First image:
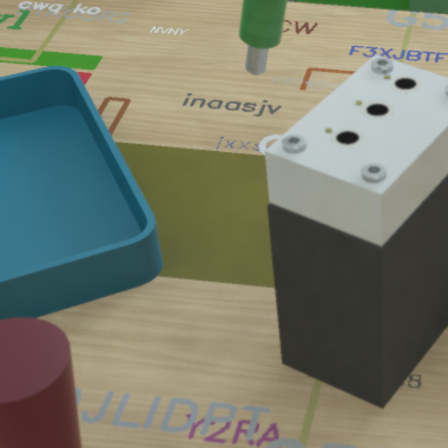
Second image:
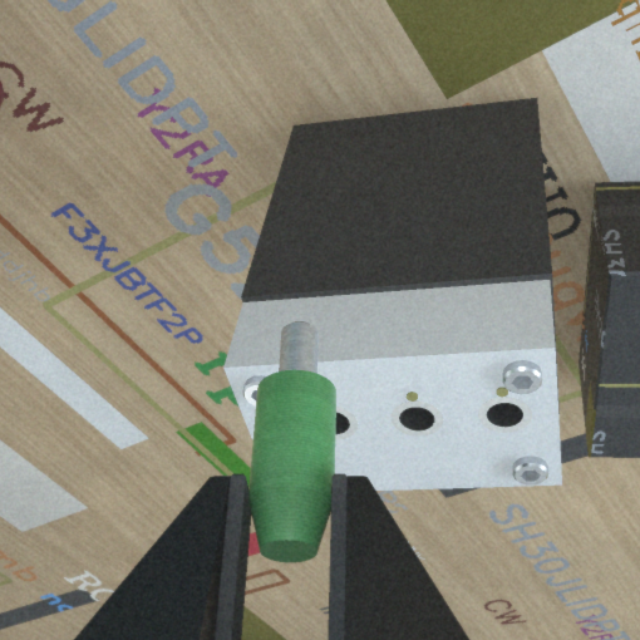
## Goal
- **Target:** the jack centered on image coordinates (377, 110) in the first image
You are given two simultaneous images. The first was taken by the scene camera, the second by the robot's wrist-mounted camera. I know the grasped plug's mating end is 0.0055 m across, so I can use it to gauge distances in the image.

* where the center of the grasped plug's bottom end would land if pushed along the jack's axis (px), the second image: [309, 289]
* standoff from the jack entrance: 9 mm
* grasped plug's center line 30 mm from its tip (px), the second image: [290, 517]
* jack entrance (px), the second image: [417, 418]
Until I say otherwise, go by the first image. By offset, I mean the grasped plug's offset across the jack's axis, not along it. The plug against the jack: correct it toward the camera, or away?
toward the camera
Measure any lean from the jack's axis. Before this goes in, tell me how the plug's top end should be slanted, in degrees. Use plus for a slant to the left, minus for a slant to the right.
+11.4°
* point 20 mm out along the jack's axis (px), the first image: [377, 45]
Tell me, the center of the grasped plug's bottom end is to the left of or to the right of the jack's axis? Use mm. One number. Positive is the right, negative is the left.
-32
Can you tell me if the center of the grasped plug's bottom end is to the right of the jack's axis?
no
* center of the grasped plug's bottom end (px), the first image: [254, 70]
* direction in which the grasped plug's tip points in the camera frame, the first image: [-0.23, 0.69, 0.69]
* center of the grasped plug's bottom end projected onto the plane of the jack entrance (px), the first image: [257, 99]
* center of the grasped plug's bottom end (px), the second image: [300, 328]
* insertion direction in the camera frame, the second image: [0.10, -0.68, 0.72]
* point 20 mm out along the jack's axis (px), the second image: [410, 513]
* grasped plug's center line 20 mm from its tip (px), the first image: [264, 6]
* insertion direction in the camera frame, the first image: [-0.03, 0.73, 0.68]
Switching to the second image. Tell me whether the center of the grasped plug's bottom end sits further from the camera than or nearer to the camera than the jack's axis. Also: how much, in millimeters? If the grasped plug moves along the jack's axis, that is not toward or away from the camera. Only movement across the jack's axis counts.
nearer, 26 mm
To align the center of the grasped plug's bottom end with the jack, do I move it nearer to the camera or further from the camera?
further
